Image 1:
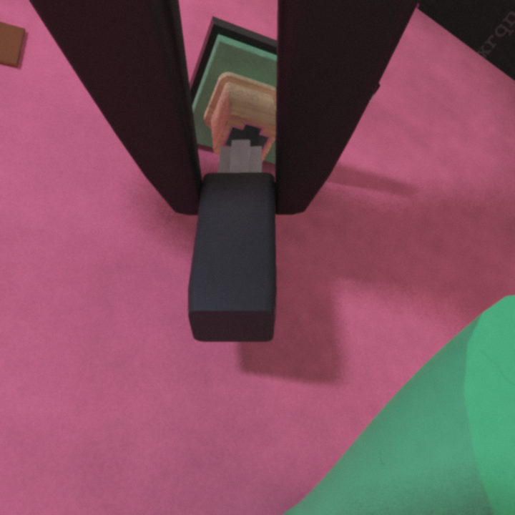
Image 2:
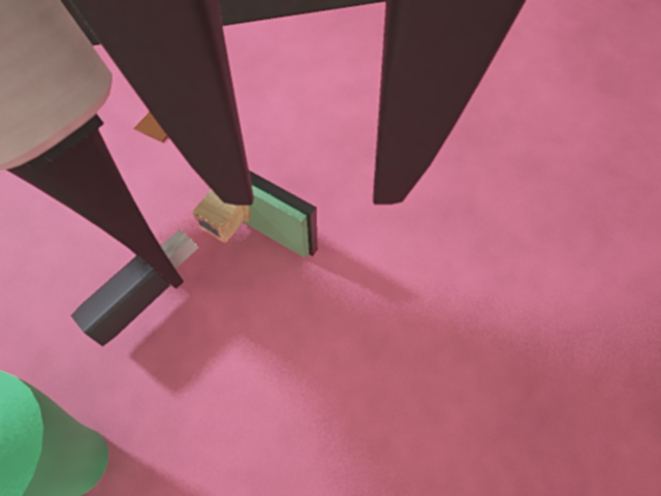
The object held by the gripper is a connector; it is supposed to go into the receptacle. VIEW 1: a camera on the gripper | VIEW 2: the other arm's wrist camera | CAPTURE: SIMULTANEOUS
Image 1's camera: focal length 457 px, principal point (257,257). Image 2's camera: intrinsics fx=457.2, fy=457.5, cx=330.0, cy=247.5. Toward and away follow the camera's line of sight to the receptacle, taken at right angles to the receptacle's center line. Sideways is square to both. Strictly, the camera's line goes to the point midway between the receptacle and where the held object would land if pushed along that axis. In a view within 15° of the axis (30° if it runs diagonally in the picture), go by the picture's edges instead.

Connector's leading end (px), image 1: (241,155)
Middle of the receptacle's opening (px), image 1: (246,141)
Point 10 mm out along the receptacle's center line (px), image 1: (250,162)
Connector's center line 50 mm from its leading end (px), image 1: (233,299)
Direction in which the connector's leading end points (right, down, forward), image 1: [0.01, -0.77, 0.64]
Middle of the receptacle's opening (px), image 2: (208,227)
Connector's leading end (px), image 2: (188,238)
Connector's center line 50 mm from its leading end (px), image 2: (100,318)
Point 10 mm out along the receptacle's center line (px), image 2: (195,243)
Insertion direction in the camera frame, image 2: [0.53, -0.76, 0.38]
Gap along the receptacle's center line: 9.9 mm
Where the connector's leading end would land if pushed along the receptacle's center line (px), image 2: (202,222)
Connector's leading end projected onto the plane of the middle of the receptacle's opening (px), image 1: (238,133)

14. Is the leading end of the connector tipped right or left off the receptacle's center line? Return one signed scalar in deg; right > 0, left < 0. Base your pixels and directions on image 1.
7

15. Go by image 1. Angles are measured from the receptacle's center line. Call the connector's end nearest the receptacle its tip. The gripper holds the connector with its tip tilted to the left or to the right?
The tip is tilted to the right.

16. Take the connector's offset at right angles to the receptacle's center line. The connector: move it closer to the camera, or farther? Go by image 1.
Farther

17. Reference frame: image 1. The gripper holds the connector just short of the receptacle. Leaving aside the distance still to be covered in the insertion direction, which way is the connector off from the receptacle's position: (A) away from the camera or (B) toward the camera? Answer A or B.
B

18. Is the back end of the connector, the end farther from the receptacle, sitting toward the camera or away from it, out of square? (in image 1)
Toward the camera

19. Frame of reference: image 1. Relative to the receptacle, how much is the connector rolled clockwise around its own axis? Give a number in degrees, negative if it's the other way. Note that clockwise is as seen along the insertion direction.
-24
